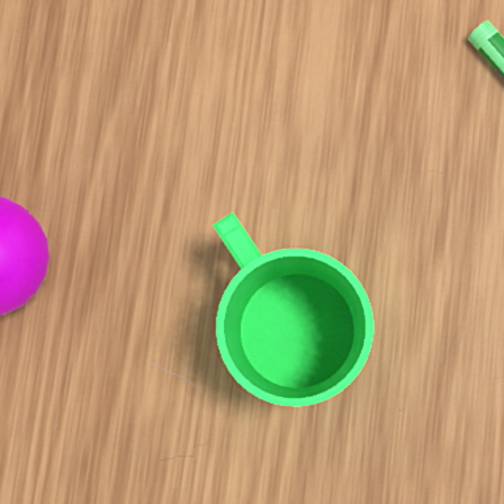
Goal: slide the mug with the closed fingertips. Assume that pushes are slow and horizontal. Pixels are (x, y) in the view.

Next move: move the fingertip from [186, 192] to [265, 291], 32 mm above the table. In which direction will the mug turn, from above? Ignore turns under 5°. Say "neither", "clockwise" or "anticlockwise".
neither
